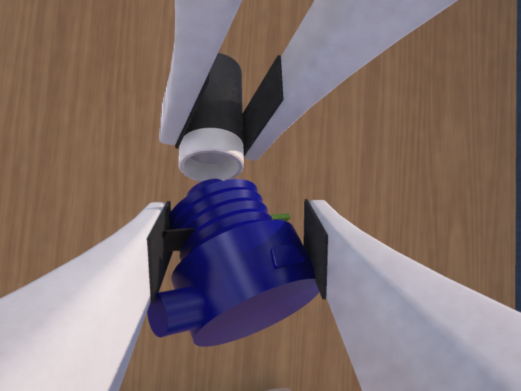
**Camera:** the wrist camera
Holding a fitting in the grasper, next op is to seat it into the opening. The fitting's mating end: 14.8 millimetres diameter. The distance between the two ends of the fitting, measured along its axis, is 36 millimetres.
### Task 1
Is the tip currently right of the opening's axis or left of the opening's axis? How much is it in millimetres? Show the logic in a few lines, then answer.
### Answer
Tip at (205, 191), opening at (211, 167)
Gap along the axis ≈ 6.3 mm
Pushed straight in, it lands at (206, 171)
Its miss has a component of 5.0 px left
Scale that way ≈ 3.66 px/mm
Offset = 5.0 / 3.66 = 1.4 mm
Answer: Left, 1.4 mm
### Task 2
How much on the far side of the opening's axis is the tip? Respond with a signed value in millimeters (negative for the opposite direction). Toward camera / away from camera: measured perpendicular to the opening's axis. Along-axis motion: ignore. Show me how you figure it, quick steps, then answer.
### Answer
Tip at (205, 191), opening at (211, 167)
Gap along the axis ≈ 6.3 mm
Pushed straight in, it lands at (206, 171)
Its miss has a component of 3.6 px away from the camera
Scale that way ≈ 1.89 px/mm
Offset = 3.6 / 1.89 = 1.9 mm
Answer: 1.9
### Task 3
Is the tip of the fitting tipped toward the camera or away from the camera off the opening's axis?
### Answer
Away
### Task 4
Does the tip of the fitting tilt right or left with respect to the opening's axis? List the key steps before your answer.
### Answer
Tip at (205, 191)
30 mm back along its center line: (249, 290)
If it were straight, that would be at (203, 300)
The difference has a component of 45.8 px right
At about 4.14 px/mm, that's 45.8 / 4.14 = 11.1 mm
Its tail end leans asin(11.1 / 30) = 22° that way, so its tip points left
Answer: Left
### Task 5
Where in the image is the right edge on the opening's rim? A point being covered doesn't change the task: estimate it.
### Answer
(238, 168)
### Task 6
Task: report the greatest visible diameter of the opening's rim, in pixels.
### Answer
55 px
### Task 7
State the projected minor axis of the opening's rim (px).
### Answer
29 px
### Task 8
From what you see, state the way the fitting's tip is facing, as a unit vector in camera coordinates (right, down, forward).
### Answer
[-0.40, -0.80, 0.45]
